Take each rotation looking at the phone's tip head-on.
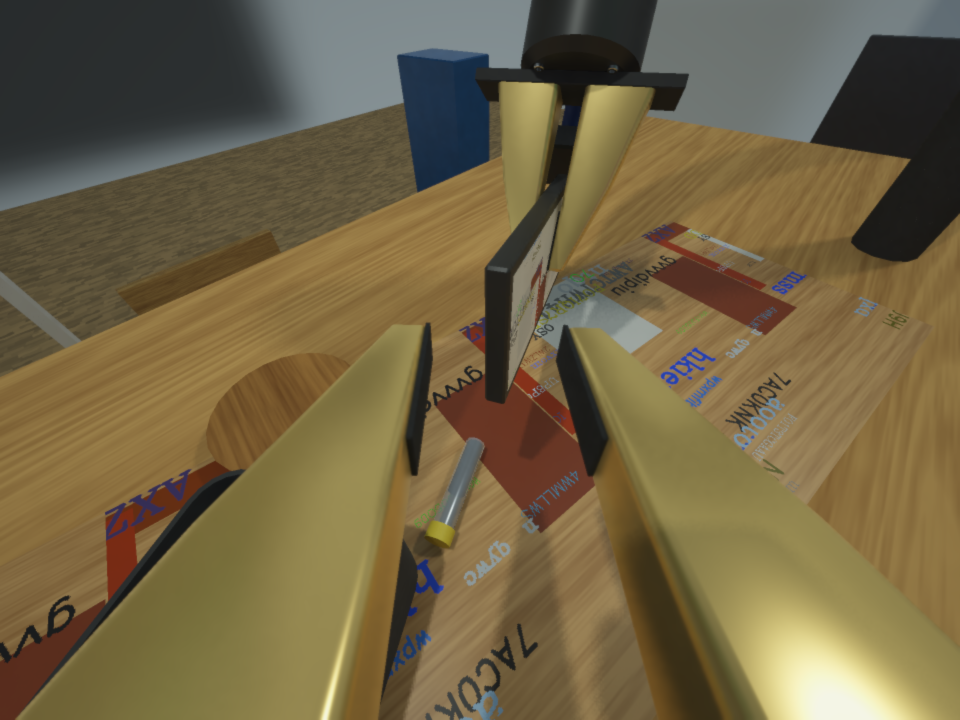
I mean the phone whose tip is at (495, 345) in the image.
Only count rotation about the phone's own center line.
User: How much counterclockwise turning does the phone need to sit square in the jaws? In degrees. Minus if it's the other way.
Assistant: -2
